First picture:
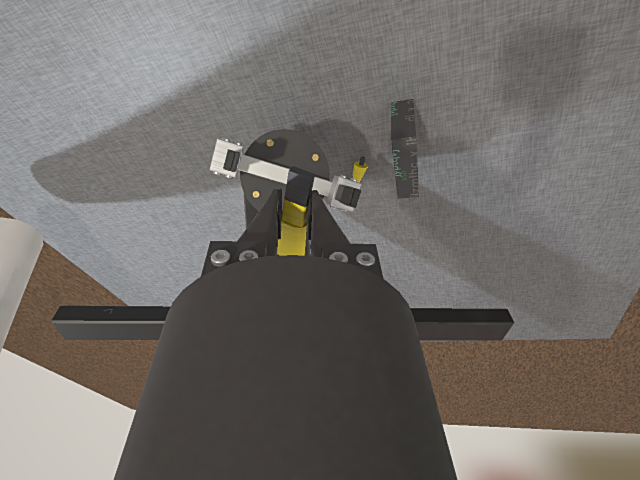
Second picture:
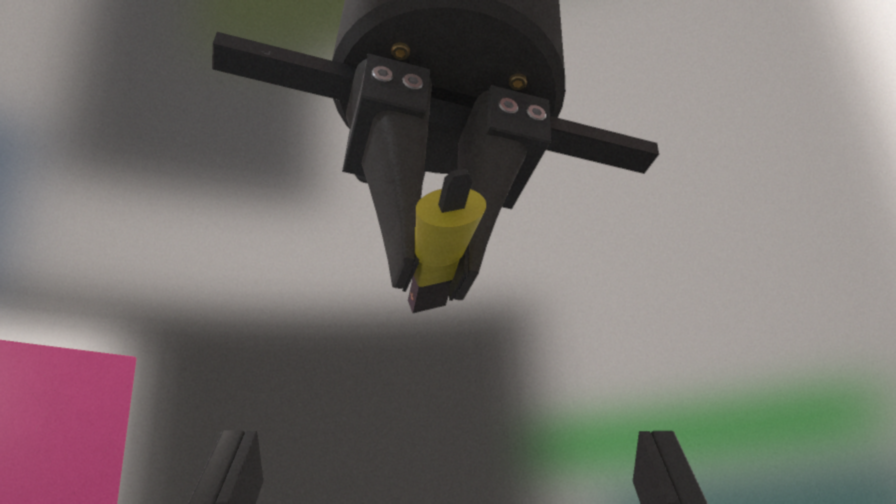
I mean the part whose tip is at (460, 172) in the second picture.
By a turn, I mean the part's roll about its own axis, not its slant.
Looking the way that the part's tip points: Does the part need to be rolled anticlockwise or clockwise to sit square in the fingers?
anticlockwise

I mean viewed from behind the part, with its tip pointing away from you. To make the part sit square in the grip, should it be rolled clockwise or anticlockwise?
anticlockwise

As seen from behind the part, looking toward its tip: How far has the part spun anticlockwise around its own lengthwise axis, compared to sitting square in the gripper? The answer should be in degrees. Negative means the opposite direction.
-23
